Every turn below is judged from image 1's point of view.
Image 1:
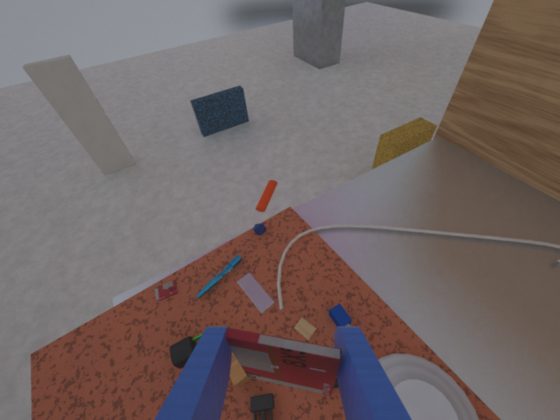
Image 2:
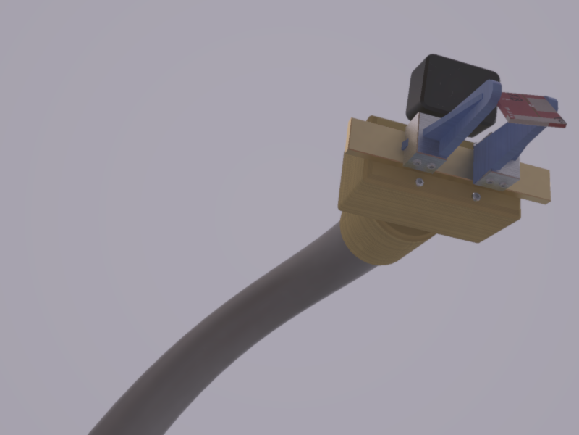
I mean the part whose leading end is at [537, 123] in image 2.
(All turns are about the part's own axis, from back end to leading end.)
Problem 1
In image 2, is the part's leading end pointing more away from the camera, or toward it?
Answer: Toward
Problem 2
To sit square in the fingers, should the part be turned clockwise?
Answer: No
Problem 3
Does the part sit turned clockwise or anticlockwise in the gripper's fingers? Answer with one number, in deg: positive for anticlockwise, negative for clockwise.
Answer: -11.4
